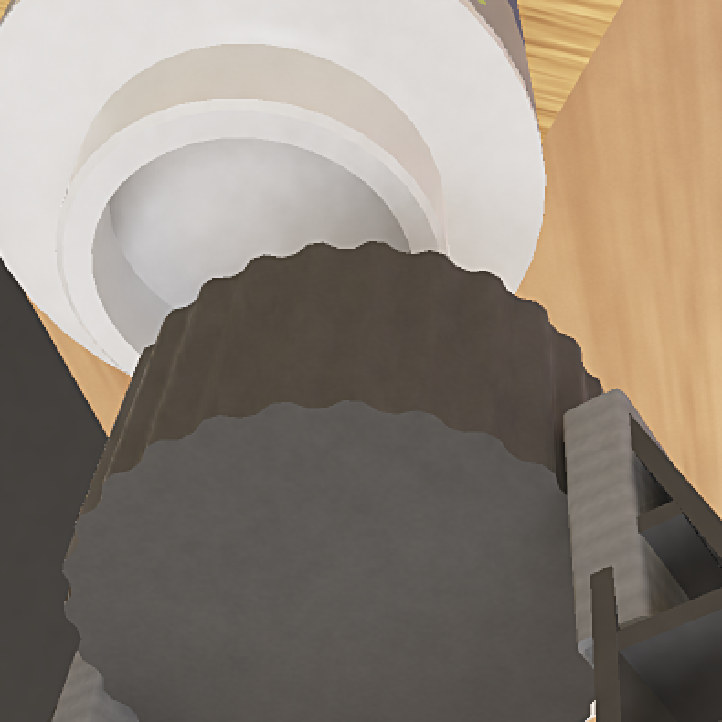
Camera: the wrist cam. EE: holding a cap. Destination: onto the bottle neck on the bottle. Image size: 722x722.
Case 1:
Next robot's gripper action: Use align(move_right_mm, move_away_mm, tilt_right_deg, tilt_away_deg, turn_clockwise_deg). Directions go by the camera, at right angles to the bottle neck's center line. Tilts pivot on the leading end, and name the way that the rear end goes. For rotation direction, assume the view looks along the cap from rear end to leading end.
align(-15.6, -0.4, 4, 4, 0)

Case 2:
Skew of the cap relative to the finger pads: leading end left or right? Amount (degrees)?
0°

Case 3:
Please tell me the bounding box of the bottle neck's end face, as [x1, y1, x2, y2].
[63, 110, 441, 419]

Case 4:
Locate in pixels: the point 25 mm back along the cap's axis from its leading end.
[353, 608]

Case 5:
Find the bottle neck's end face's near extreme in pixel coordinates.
[260, 111]

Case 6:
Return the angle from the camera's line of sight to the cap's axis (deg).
39°

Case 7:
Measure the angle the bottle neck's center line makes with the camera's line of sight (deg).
36°

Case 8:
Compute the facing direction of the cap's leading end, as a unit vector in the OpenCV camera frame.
[0.00, -0.65, 0.76]

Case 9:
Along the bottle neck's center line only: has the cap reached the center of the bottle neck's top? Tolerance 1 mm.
no

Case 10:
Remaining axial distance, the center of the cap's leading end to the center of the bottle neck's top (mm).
31.8 mm

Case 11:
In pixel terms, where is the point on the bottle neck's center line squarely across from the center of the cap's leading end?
[237, 444]

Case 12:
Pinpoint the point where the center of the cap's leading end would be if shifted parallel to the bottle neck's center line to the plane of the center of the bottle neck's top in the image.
[373, 293]

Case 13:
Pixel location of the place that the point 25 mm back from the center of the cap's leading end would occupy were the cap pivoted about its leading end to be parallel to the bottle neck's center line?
[370, 621]
